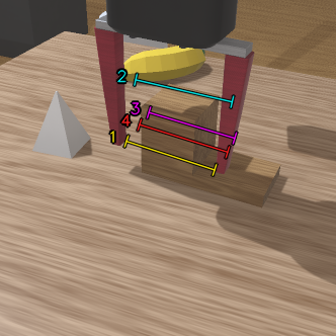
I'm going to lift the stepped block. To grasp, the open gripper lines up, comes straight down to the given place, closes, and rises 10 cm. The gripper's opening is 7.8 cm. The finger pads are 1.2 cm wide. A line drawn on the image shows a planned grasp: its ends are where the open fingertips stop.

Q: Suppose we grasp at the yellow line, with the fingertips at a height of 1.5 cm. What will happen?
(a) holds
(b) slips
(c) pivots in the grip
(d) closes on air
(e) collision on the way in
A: a
